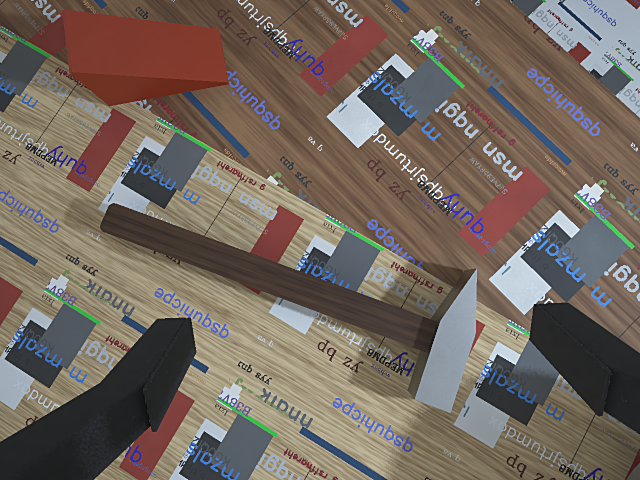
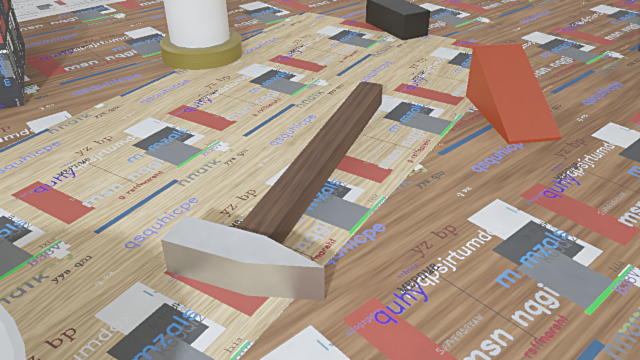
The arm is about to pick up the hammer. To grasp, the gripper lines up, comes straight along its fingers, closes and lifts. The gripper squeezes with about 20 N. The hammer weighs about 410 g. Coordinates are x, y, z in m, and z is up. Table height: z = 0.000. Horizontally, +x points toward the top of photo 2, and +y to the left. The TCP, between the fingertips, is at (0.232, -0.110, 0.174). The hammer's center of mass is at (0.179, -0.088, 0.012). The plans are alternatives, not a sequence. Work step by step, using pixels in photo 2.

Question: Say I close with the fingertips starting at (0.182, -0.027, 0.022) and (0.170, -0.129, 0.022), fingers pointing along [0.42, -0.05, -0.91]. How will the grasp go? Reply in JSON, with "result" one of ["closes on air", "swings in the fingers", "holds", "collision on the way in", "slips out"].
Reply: Open fingertips: (145, 224) and (316, 235)
Their height above the table: 0.022 m
Way in: clear.
The fingers overlap it by 0.005 m from their tips.
They meet a corner or a slope.
That's too steep for friction to hold.
Answer: {"result": "slips out"}

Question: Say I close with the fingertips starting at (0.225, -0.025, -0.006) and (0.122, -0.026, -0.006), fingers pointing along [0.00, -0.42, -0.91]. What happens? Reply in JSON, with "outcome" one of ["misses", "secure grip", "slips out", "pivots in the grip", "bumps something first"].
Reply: Open fingertips: (167, 217) and (125, 333)
Their height above the table: -0.006 m
Way in: a finger hits the table at (153, 209).
Answer: {"outcome": "bumps something first"}
